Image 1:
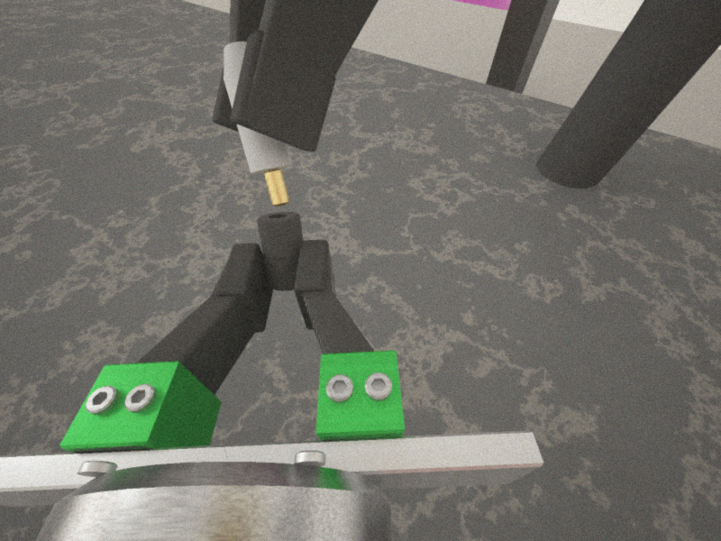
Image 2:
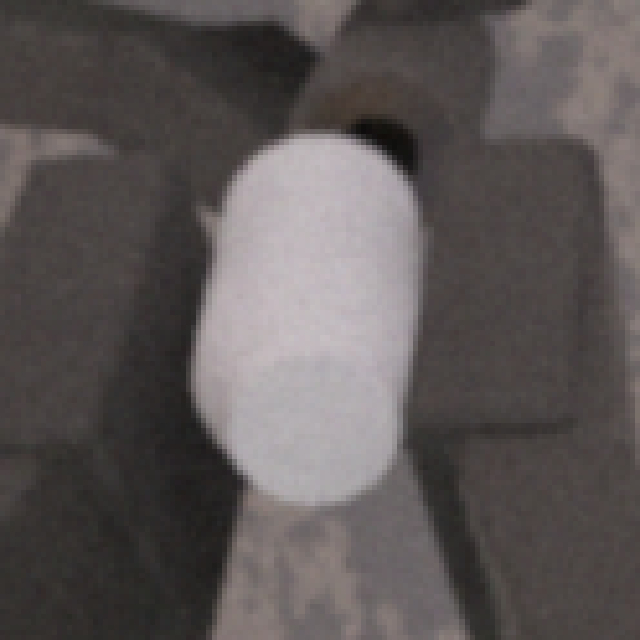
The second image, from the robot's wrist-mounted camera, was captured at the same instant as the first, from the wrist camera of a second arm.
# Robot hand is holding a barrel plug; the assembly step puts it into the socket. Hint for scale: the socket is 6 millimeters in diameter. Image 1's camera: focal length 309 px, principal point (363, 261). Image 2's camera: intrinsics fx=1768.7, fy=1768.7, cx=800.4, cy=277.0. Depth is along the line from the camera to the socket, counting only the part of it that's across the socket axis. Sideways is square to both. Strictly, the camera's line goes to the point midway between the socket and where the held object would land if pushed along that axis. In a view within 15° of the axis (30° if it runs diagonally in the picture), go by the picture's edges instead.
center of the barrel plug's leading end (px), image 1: (281, 205)
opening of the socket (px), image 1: (278, 216)
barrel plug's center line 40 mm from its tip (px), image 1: (243, 62)
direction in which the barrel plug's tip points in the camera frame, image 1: [0.20, 0.94, 0.27]
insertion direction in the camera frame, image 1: [0.05, 0.93, 0.37]
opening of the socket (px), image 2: (379, 153)
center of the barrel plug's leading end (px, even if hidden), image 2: (323, 179)
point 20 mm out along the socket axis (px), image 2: (336, 262)
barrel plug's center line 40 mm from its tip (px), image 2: (316, 403)
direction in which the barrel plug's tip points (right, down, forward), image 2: [-0.24, -0.33, 0.91]
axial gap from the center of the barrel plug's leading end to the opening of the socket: 3.9 mm
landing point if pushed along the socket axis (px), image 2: (332, 160)
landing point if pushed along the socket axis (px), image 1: (283, 217)

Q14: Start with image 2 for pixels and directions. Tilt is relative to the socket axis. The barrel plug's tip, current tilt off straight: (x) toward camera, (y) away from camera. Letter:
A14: y

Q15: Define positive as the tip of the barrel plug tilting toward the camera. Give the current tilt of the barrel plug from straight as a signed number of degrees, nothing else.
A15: -8

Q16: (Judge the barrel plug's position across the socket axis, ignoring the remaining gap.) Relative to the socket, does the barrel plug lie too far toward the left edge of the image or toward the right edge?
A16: It lies too far toward the left edge.

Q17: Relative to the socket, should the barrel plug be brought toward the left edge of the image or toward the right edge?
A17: It should be brought toward the right edge.

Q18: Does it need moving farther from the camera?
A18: No.

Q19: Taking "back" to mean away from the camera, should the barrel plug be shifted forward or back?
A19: forward

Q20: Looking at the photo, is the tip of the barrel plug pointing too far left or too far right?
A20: It's pointing too far left.

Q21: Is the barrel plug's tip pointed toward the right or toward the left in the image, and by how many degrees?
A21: Toward the left, 6°

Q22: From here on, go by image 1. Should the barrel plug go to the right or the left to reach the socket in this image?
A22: The left

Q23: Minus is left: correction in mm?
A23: -1.4 mm
